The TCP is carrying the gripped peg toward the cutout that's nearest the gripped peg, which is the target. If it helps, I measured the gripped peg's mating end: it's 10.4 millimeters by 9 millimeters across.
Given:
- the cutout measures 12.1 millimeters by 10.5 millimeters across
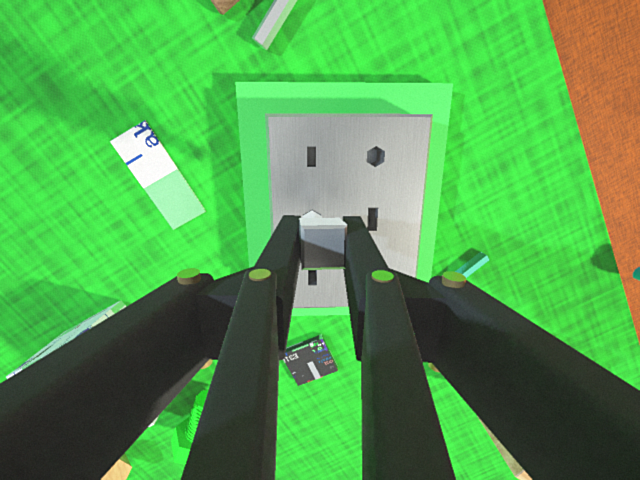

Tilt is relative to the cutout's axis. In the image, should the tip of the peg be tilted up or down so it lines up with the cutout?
up
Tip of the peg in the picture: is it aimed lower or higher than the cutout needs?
lower
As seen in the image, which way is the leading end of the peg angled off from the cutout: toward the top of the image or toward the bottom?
bottom
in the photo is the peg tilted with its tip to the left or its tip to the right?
left
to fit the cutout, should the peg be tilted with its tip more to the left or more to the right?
right
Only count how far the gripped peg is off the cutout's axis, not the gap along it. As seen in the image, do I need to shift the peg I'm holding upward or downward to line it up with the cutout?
downward
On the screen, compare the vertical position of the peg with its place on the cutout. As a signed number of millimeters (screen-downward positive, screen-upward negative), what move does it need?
+5.8 mm
